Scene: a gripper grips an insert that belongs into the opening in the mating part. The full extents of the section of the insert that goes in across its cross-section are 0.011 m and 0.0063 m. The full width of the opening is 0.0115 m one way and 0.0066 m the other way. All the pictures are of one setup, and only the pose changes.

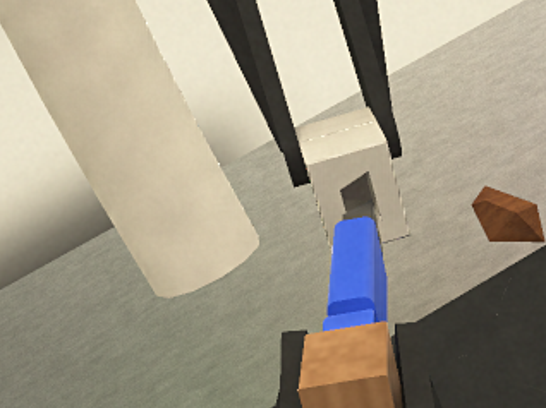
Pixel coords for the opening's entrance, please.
[359, 200]

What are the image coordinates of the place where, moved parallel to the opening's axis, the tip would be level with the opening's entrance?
[352, 202]

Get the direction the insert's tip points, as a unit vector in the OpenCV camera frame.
[-0.02, -0.46, 0.89]

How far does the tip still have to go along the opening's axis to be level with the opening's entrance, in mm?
13 mm

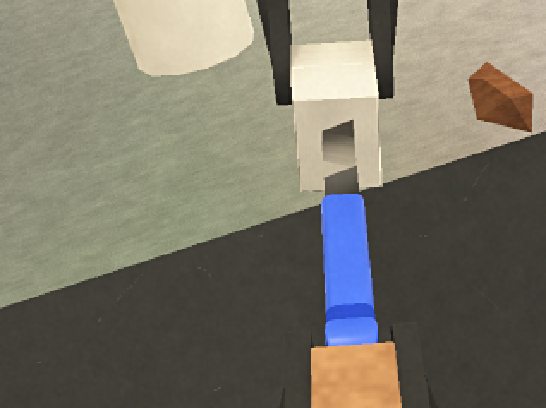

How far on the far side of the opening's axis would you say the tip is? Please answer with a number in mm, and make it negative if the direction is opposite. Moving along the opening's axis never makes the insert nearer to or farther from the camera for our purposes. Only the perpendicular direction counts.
0

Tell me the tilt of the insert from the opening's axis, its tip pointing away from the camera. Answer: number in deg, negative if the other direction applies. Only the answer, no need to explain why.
0

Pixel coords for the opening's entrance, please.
[338, 145]

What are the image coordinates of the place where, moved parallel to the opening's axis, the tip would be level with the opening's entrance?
[338, 145]

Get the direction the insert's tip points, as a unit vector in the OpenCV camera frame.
[-0.09, -0.62, 0.78]

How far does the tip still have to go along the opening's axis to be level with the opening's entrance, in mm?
16 mm

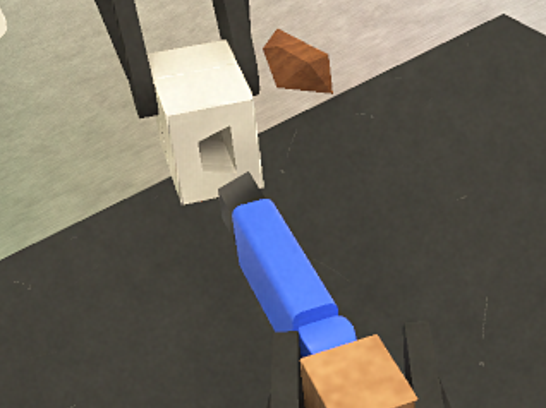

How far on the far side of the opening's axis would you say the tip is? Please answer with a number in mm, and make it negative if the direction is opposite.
0

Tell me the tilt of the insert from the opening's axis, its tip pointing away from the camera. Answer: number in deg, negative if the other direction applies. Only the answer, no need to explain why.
0

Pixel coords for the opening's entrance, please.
[217, 153]

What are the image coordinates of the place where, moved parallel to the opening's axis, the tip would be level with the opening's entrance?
[217, 153]

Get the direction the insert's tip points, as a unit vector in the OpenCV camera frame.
[-0.42, -0.58, 0.70]

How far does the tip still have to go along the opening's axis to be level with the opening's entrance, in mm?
16 mm

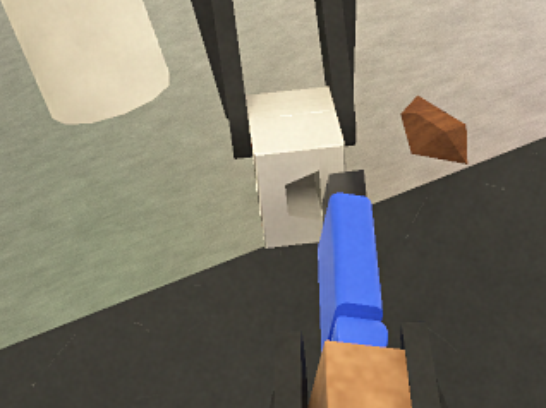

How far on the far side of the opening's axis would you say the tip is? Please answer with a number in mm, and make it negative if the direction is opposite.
-1

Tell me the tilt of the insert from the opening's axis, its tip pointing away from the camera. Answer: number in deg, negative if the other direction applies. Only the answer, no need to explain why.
-1

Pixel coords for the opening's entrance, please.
[304, 198]

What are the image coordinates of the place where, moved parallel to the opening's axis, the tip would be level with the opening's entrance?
[339, 183]

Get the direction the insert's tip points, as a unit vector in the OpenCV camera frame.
[-0.09, -0.62, 0.78]

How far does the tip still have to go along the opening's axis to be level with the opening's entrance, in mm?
2 mm

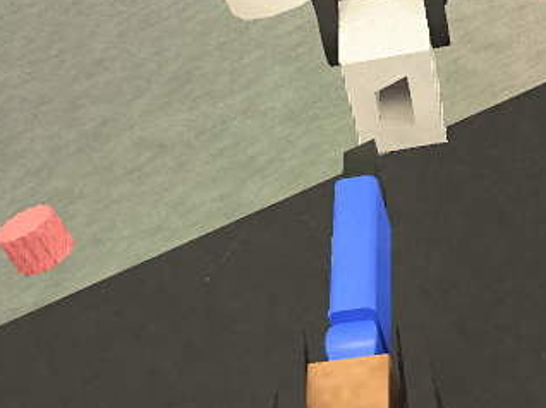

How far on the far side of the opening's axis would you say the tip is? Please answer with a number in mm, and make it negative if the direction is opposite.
5

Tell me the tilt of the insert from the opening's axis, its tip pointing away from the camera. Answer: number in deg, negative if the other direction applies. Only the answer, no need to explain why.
-5

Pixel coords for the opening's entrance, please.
[394, 104]

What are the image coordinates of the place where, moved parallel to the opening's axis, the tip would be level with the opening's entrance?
[362, 126]

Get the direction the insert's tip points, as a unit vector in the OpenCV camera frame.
[-0.02, -0.73, 0.68]

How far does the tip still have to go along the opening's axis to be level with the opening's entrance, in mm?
11 mm
